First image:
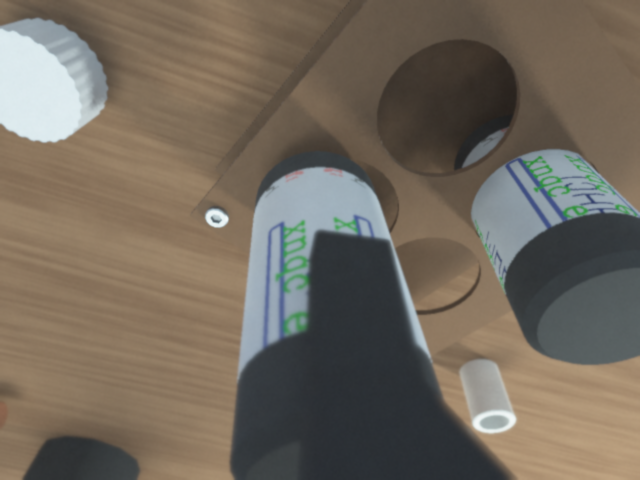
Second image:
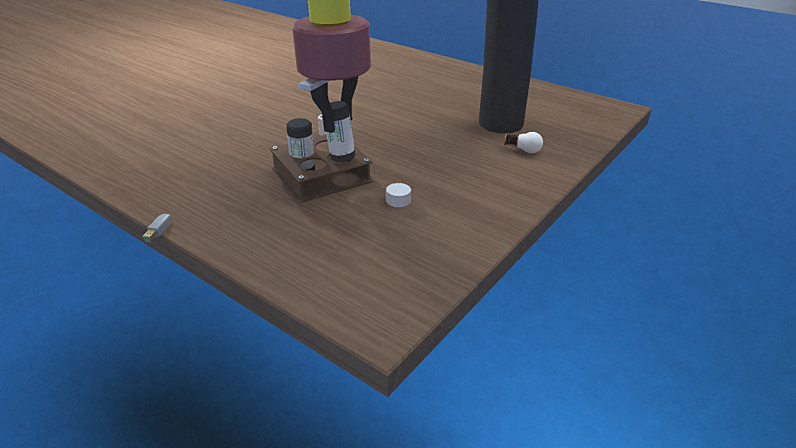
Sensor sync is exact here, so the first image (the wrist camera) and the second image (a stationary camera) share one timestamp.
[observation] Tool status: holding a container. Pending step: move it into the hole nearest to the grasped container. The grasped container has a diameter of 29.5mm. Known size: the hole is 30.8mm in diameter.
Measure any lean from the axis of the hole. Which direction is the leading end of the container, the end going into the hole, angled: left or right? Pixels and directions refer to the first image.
left
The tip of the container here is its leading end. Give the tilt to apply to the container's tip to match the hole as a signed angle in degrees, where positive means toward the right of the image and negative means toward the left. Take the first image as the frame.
+7°
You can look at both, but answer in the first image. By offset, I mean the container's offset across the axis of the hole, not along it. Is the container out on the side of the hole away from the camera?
No
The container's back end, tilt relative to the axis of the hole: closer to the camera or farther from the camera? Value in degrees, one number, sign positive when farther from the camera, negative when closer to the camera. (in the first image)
1
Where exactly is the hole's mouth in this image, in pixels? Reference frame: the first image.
(339, 211)
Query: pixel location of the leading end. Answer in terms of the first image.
(315, 201)
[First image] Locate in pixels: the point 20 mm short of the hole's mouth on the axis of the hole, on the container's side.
(338, 260)
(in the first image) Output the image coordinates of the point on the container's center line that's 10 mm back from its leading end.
(318, 225)
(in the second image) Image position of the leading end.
(343, 157)
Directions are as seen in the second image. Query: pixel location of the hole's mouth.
(340, 157)
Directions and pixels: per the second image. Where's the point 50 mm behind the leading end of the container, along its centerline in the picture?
(336, 117)
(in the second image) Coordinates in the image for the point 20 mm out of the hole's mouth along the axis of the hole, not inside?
(339, 142)
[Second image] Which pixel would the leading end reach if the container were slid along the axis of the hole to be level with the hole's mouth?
(343, 159)
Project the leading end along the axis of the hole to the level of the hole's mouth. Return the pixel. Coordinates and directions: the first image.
(316, 195)
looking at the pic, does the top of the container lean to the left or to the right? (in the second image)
left
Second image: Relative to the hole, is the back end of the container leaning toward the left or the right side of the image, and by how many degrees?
Toward the left side, 6 degrees
